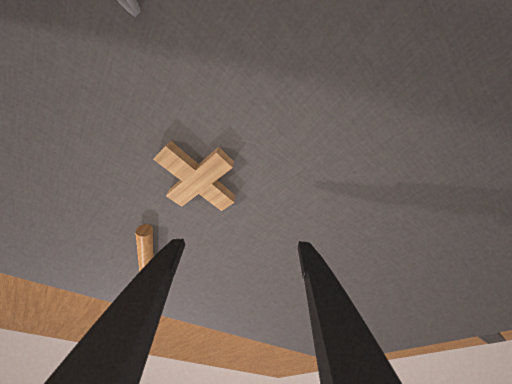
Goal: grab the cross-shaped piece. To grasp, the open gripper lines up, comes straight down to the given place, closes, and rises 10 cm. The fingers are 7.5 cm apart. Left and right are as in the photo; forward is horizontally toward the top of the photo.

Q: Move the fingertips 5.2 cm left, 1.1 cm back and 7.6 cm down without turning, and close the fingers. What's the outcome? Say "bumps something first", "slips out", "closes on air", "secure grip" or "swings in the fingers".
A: closes on air

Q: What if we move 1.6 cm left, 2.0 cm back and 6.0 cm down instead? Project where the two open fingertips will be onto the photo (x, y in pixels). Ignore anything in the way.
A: (192, 202) and (269, 204)

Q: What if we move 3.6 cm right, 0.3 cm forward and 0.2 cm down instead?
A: (238, 236) and (352, 239)
